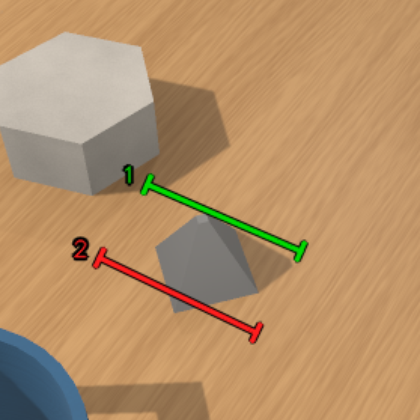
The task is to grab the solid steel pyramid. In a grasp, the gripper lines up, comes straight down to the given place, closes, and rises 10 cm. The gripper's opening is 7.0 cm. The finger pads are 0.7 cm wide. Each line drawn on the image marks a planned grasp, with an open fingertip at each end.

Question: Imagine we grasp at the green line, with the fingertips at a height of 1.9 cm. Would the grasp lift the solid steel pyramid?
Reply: No.
